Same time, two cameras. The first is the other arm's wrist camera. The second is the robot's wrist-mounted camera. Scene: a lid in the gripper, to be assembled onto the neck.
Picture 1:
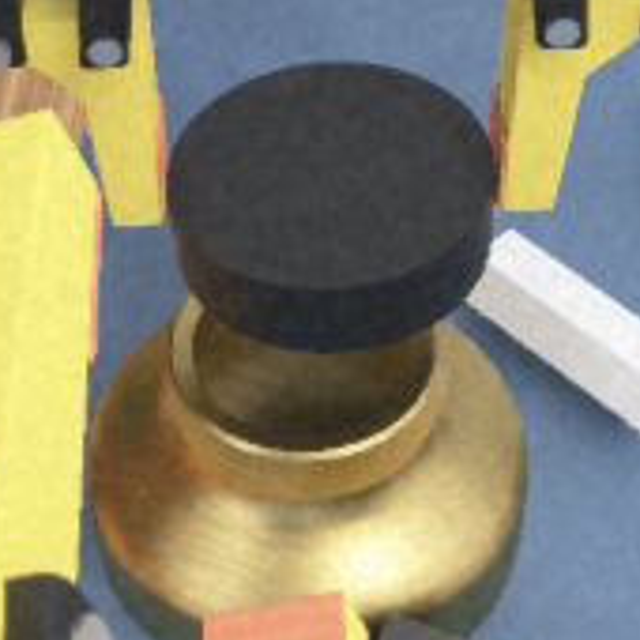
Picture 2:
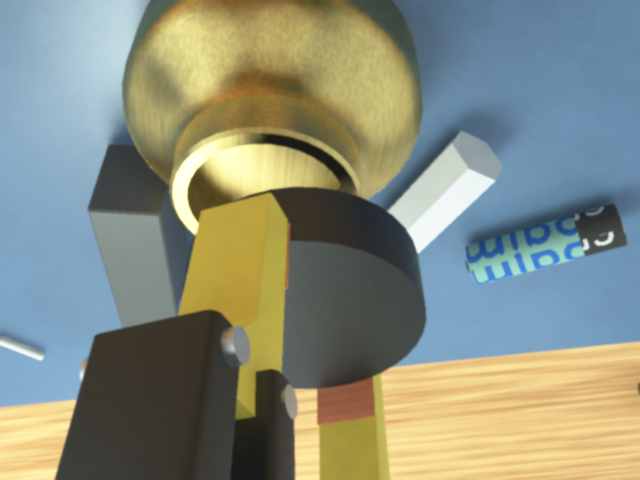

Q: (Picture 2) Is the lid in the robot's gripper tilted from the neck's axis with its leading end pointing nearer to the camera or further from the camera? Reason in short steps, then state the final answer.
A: Leading end at (303, 270)
10 mm back along its center line: (302, 308)
If it were straight, that would be at (302, 309)
The difference has a component of 1.6 px nearer to the camera
At about 2.75 px/mm, that's 1.6 / 2.75 = 0.6 mm
Its rear end leans asin(0.6 / 10) = 3° that way, so its leading end points further from the camera
Answer: Further
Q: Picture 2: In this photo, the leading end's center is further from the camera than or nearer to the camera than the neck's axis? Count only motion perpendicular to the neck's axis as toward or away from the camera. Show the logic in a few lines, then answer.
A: Picture 2: leading end at (303, 270), neck at (266, 203)
Picture 1: leading end at (332, 234), neck at (303, 344)
Let g be the gap along the axis, d the offset away from picture 2's camera, and s the offset to the right in picture 2
s ≈ 9.1 mm
In picture 2 it looks 13.7 mm out along the axis: 0.73 g + 0.68 d - 0.03 s = 13.7
In picture 1 it looks 5.0 mm across the axis (right is positive): 0.92 d + 0.4 s = 5.0
Solving: g = 17.8 mm, d = 1.5 mm
Answer: Further
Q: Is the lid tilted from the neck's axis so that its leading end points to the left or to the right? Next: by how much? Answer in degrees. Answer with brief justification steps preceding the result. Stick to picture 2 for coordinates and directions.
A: Leading end at (303, 270)
10 mm back along its center line: (302, 308)
If it were straight, that would be at (302, 309)
The difference has a component of 0.5 px to the right
At about 4.88 px/mm, that's 0.5 / 4.88 = 0.1 mm
Its rear end leans asin(0.1 / 10) = 1° that way, so its leading end points to the left
Answer: Left, 1°
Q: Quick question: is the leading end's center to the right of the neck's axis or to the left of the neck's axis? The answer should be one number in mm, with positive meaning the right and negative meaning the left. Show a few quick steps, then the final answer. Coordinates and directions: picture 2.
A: Leading end at (303, 270), neck at (266, 203)
Gap along the axis ≈ 17.6 mm
Pushed straight on, it lands at (305, 210)
Its miss has a component of 39.6 px to the right
Scale that way ≈ 4.33 px/mm
Offset = 39.6 / 4.33 = 9.1 mm
Answer: 9.1
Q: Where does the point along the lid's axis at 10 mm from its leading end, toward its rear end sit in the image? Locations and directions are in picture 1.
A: (329, 188)
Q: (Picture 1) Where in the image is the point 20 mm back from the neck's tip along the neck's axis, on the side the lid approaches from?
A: (301, 262)
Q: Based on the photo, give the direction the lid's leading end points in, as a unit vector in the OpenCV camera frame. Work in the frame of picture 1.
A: [0.11, 0.68, 0.72]
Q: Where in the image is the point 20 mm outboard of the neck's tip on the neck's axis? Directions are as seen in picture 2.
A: (260, 273)
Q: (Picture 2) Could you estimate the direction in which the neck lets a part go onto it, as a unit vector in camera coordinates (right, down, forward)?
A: [0.01, -0.76, 0.64]
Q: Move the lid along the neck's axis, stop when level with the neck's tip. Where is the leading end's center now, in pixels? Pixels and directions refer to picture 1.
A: (332, 306)
